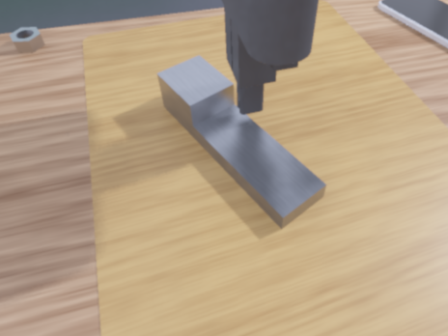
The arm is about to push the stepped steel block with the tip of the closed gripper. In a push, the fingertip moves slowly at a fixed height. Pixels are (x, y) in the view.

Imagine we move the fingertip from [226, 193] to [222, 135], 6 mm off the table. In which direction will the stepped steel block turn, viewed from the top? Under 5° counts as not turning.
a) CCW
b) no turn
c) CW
a
